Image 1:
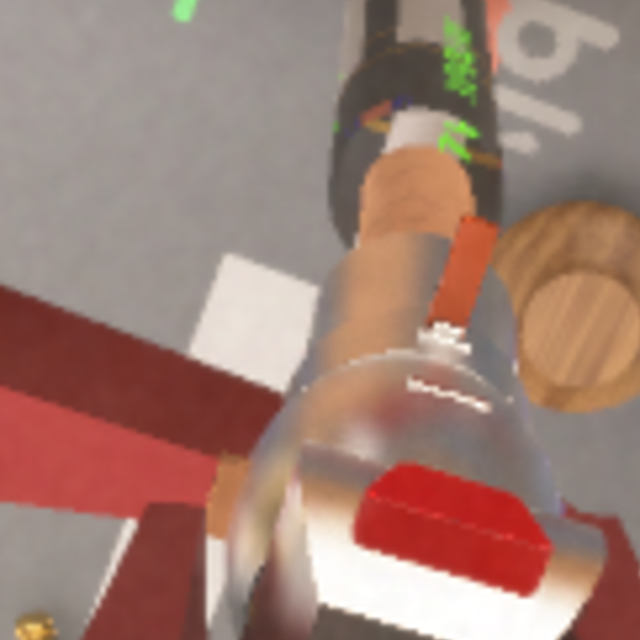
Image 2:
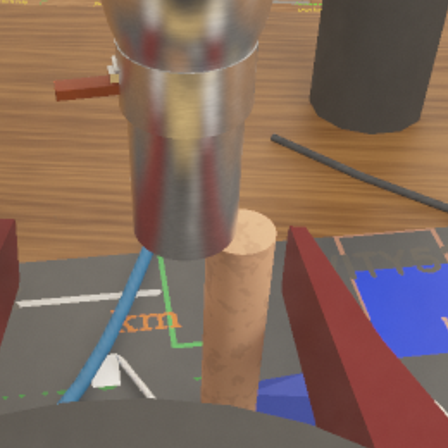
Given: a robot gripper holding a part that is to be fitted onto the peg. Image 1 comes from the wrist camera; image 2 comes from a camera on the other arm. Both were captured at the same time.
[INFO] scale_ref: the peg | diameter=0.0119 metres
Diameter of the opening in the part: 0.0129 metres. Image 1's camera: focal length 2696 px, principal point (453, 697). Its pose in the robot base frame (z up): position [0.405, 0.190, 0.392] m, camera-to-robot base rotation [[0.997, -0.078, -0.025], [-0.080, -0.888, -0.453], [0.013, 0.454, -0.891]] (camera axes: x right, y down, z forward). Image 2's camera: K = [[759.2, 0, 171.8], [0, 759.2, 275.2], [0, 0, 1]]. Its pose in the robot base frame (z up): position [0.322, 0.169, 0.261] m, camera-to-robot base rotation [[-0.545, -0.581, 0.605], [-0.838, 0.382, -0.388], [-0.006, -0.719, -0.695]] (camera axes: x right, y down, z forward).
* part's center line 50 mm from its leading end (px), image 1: (394, 574)
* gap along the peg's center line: 6.0 mm
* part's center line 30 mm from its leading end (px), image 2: (186, 56)
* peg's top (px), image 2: (241, 231)
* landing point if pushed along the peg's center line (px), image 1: (413, 305)
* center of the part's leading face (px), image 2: (185, 225)
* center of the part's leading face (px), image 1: (413, 329)
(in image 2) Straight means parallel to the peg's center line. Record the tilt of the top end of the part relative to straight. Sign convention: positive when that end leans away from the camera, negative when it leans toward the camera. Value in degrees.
-2°
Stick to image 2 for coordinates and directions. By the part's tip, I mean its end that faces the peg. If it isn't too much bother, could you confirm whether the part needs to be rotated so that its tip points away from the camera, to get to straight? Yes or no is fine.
No
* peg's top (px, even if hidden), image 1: (418, 431)
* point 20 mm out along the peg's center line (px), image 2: (248, 131)
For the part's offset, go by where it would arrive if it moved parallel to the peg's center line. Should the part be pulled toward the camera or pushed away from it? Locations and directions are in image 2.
pushed
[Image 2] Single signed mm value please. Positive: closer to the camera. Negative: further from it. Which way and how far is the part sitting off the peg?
6.2
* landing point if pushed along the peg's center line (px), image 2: (184, 253)
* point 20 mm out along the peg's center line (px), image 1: (418, 524)
